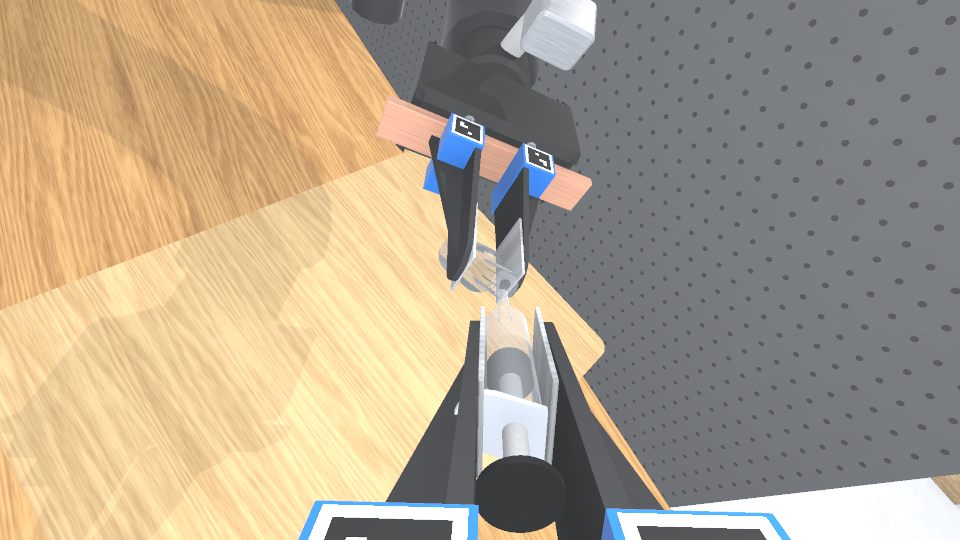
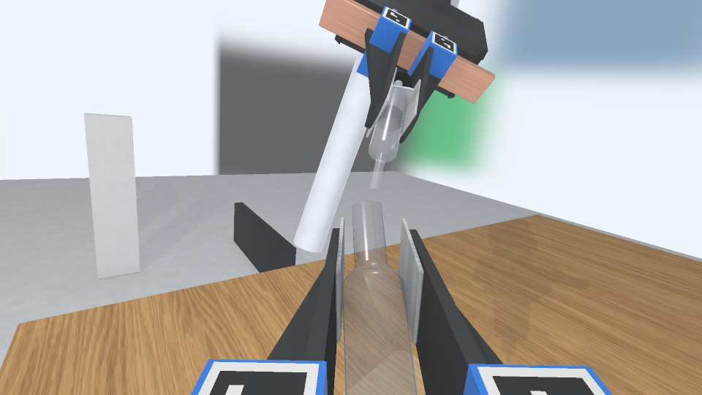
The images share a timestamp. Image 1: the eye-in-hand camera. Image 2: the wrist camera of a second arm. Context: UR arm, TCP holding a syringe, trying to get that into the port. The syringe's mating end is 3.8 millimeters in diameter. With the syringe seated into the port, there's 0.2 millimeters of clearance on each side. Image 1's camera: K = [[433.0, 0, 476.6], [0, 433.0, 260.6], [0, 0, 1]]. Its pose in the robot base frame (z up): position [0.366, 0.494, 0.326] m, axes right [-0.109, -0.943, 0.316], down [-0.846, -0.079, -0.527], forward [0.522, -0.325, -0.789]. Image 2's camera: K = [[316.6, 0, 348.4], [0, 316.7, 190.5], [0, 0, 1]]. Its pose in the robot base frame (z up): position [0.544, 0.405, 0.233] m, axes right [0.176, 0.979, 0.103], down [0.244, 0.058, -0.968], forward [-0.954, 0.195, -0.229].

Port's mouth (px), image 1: (504, 284)
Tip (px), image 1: (502, 293)
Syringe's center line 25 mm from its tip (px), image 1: (505, 328)
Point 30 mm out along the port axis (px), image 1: (542, 309)
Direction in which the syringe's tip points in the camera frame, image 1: [0.02, -0.33, 0.94]
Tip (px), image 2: (373, 190)
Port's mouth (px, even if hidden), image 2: (366, 206)
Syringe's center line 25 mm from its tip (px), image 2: (383, 149)
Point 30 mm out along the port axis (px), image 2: (361, 139)
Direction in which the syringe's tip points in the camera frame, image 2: [-0.22, 0.72, -0.66]
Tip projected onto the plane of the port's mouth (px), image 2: (375, 208)
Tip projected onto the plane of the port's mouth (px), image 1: (495, 287)
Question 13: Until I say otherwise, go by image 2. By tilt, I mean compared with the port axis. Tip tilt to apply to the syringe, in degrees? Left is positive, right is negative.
-13.5°
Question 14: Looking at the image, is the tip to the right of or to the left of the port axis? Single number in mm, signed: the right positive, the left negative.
3
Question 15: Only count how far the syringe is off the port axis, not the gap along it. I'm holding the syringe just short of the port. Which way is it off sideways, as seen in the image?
Right.
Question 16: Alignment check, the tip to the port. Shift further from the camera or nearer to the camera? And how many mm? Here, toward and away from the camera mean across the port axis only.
2 mm nearer
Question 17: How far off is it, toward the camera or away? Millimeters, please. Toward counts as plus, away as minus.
-2 mm
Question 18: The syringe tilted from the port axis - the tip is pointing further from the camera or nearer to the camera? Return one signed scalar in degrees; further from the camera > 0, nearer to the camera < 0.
-15.8
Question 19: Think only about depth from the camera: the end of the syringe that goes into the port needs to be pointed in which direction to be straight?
Away from the camera
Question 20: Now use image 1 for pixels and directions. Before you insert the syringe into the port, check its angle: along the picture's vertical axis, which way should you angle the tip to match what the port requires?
Down
